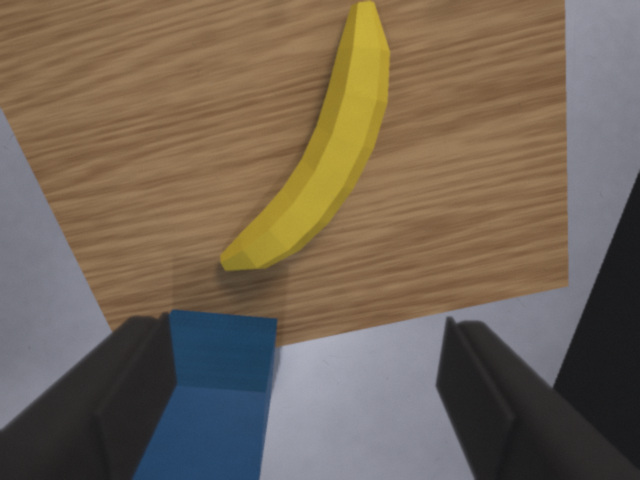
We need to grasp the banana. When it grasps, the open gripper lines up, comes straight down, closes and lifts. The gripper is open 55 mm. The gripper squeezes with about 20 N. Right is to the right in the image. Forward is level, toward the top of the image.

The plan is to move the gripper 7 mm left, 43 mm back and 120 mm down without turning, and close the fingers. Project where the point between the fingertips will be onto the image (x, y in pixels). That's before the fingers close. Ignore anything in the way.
(297, 279)

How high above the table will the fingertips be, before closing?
9 mm

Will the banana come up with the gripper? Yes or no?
No
